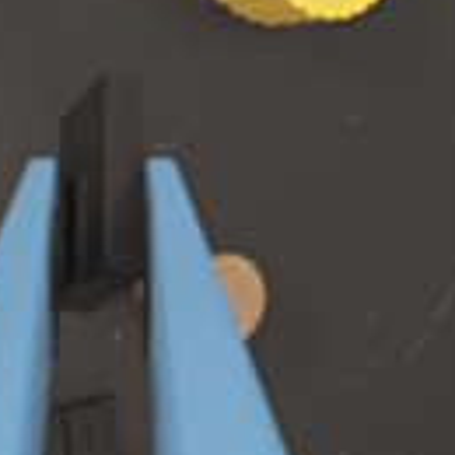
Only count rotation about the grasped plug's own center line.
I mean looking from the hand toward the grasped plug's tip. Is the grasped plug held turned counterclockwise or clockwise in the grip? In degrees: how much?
clockwise, 25°
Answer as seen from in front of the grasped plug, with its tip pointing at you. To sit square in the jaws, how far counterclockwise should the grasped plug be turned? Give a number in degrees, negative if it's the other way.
-25
